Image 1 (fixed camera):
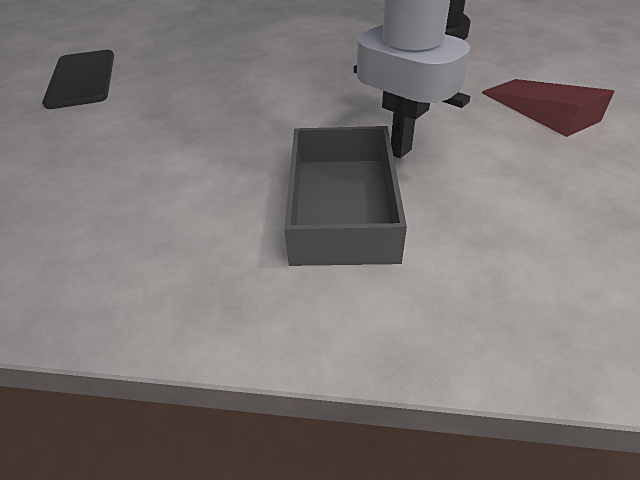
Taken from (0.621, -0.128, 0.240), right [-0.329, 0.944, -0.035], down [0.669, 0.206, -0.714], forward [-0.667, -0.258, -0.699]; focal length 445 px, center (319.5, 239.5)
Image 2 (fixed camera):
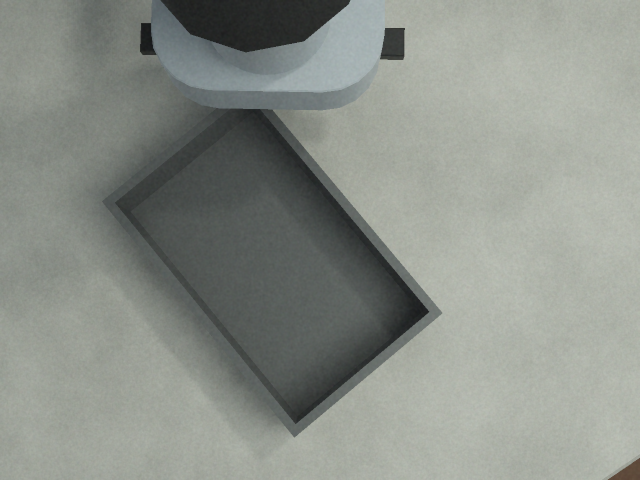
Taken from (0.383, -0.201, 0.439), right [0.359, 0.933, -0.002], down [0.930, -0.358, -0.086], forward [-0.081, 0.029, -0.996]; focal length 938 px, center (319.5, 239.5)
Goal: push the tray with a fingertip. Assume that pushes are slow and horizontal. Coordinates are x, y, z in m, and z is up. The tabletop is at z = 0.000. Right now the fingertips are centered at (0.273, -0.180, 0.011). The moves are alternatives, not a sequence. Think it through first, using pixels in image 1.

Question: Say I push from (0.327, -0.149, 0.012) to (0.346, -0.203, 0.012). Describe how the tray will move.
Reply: Center of mass: (342, 194)
Path: (424, 193) to (354, 195)
Looking along the push, its line passes 0.001 m right of the center of mass.
That leaves almost no lever to turn it.
Answer: It slides along with almost no turn.

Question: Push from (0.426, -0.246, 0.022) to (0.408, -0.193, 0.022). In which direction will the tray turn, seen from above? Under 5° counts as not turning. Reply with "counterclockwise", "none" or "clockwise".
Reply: Center of mass: (342, 194)
Path: (263, 241) to (343, 239)
Looking along the push, its line passes 0.061 m right of the center of mass.
Pushing on the right turns it counterclockwise.
Answer: counterclockwise

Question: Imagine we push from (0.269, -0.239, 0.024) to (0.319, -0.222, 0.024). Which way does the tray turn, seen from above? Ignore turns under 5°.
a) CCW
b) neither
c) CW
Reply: Center of mass: (342, 194)
Path: (340, 128) to (341, 161)
The line of the push goes through the center of mass.
That leaves almost no lever to turn it.
Answer: b
